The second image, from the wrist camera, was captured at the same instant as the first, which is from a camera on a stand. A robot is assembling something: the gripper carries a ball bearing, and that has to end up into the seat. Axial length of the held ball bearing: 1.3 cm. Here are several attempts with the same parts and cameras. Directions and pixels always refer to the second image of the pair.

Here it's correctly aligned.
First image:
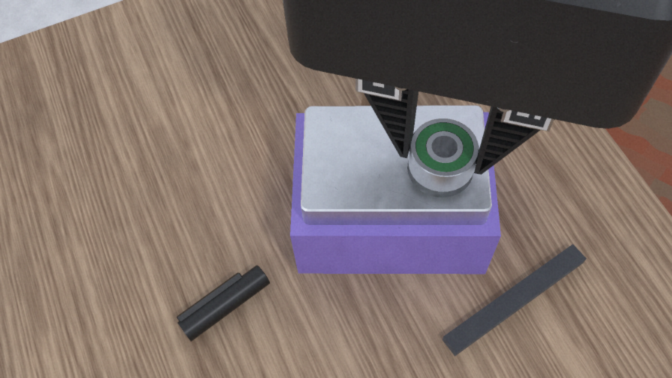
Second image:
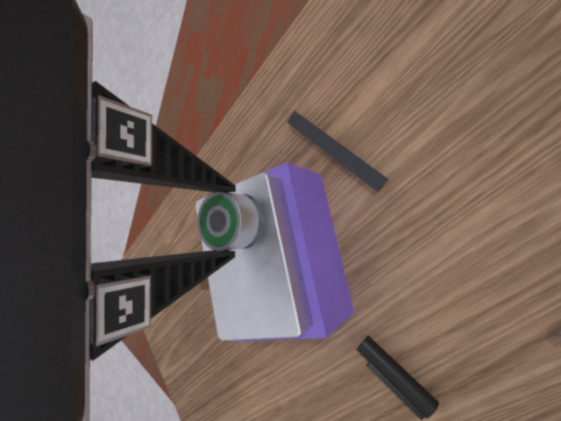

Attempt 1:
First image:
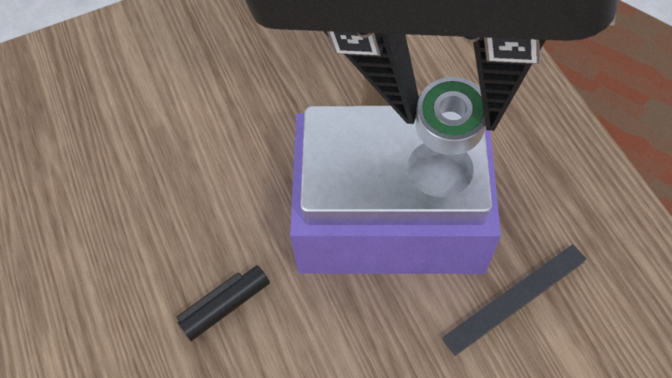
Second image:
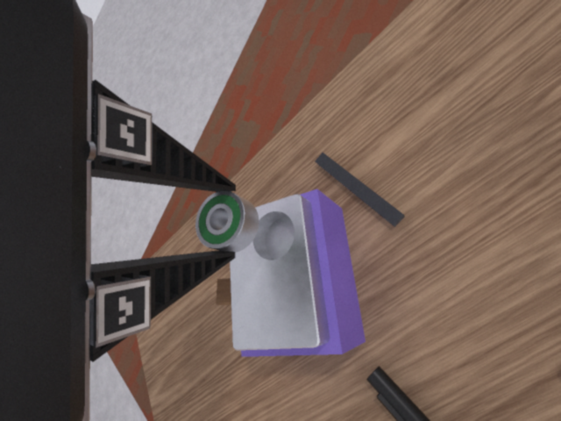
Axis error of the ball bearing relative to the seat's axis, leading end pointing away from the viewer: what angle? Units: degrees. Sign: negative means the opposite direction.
6.0
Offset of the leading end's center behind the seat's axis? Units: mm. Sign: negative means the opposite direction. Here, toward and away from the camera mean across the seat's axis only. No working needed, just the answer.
6.2
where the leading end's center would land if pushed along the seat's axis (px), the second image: (263, 234)

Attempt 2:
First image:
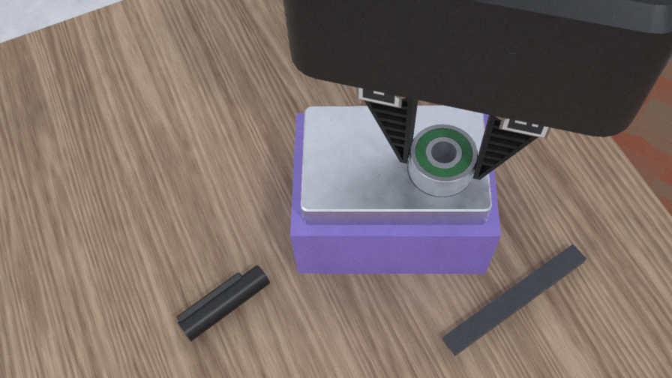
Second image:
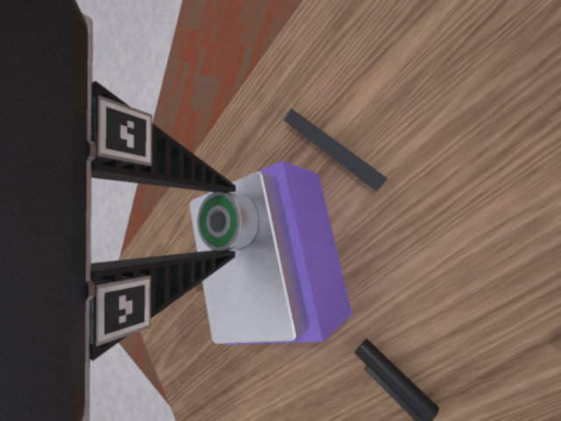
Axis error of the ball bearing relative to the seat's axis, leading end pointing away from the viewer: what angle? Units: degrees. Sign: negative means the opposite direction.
0.1
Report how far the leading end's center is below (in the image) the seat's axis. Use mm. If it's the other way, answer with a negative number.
-0.2
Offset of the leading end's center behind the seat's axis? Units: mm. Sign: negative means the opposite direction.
0.1
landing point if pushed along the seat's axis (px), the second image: (236, 221)

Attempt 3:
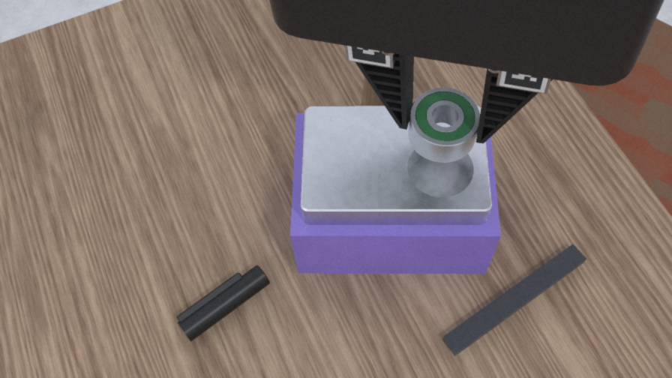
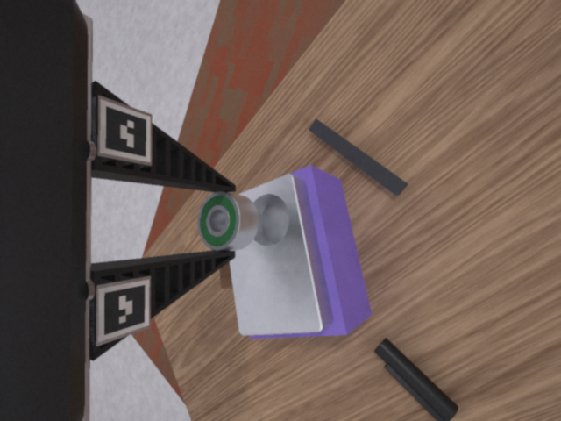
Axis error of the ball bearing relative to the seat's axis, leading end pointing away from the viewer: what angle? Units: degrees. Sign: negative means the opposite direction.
0.1
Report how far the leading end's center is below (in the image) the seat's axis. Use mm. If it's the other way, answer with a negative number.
2.8
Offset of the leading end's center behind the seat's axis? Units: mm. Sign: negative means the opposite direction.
6.4
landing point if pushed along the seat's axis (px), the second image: (257, 224)
